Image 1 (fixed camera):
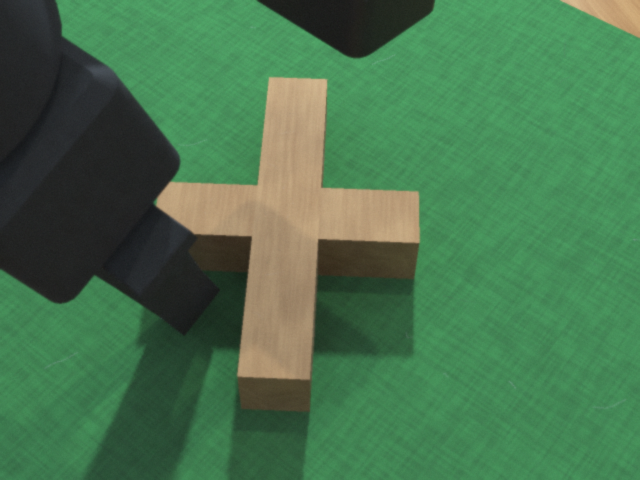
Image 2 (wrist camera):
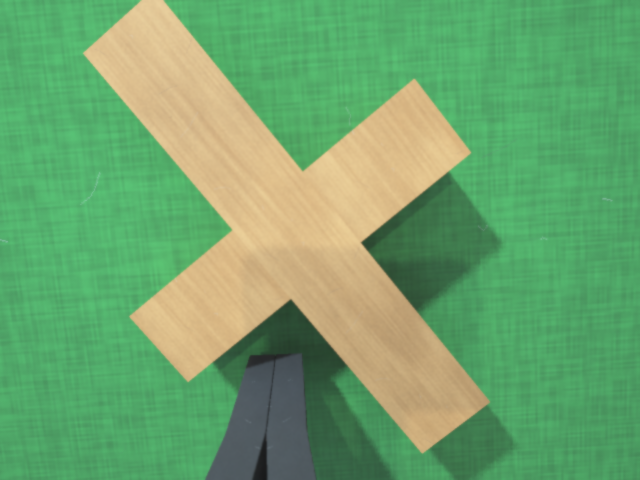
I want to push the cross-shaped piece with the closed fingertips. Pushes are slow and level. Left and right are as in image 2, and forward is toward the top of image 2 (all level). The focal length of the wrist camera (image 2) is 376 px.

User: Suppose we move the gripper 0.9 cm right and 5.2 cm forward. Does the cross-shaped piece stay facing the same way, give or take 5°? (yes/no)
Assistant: yes
